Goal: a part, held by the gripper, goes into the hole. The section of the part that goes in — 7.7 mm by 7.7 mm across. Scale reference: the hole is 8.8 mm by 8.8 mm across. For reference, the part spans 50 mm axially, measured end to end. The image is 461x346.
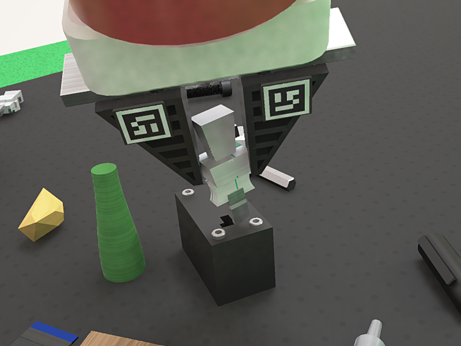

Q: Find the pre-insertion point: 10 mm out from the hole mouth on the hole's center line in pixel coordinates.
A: (225, 201)
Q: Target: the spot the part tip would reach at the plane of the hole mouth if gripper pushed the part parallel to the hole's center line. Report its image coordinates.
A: (239, 225)
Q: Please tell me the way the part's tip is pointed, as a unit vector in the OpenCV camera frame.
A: [0.22, 0.84, 0.49]
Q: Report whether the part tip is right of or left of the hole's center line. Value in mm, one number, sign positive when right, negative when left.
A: 5.1
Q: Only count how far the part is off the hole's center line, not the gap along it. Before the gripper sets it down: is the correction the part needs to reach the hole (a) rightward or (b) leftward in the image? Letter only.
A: b
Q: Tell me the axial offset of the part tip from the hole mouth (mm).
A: 4.1
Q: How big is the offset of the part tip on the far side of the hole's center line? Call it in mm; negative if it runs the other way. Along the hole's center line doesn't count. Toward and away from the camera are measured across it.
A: -5.2
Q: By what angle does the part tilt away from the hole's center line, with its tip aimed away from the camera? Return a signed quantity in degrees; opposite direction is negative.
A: 2
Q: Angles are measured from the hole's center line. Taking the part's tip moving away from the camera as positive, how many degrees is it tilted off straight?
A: 2°
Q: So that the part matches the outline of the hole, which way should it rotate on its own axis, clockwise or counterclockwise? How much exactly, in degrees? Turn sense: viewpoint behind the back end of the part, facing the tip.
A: 6° clockwise
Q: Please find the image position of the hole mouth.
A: (227, 220)
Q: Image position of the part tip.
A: (238, 217)
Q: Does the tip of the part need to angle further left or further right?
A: Further left
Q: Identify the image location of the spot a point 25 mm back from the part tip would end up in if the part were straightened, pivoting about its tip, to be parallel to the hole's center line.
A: (234, 167)
